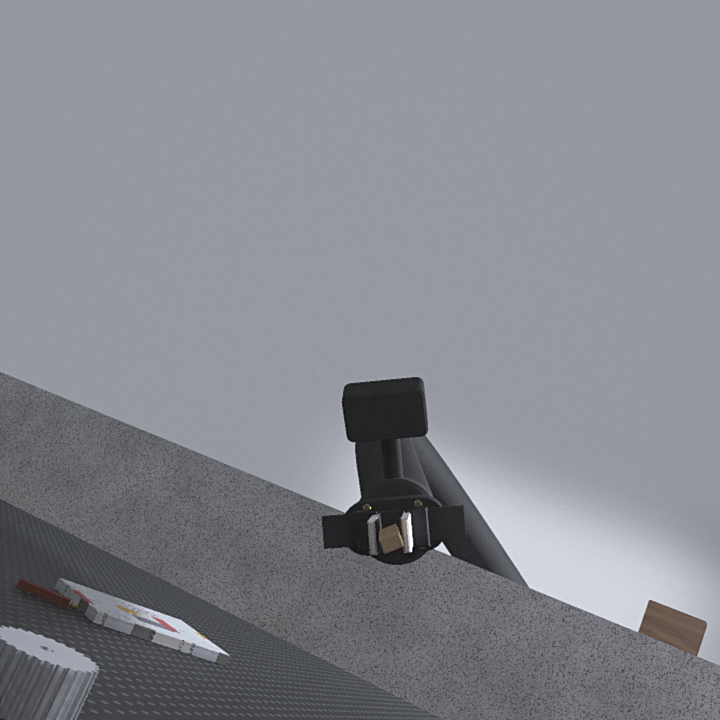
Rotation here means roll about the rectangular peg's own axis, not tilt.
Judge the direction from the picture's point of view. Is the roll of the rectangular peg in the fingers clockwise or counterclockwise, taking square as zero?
Counterclockwise
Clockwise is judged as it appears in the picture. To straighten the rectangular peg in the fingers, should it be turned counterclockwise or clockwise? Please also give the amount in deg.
Clockwise, 17 degrees
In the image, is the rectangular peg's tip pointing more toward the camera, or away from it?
Toward
